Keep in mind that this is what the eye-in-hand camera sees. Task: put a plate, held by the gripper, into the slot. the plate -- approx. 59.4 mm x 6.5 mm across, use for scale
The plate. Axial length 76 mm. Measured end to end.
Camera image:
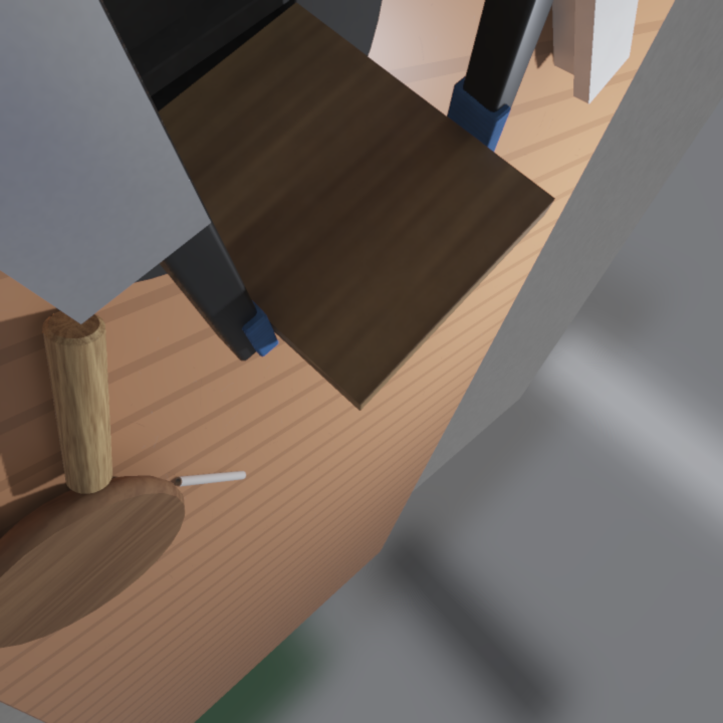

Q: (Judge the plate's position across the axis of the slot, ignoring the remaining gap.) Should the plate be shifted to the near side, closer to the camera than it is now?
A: No

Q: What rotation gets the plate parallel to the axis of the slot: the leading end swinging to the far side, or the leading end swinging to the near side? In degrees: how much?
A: far side, 1.3°

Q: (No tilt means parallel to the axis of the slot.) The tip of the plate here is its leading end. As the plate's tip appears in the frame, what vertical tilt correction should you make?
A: Tip tilted up

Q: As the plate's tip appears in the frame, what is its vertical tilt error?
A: Tip tilted down

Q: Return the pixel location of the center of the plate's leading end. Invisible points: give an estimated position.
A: [204, 88]

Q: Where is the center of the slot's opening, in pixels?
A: [199, 80]

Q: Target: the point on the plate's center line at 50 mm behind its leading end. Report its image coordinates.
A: [366, 223]

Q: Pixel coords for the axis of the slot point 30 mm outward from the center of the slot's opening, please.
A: [285, 161]

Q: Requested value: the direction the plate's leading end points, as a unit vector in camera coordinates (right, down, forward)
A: [-0.73, -0.66, 0.17]

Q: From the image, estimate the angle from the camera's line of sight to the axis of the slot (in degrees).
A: 48.5°

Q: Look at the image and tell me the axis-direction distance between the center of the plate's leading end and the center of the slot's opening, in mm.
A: 4.0 mm

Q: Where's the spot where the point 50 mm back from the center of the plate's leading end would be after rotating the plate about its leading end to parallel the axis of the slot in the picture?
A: [356, 232]
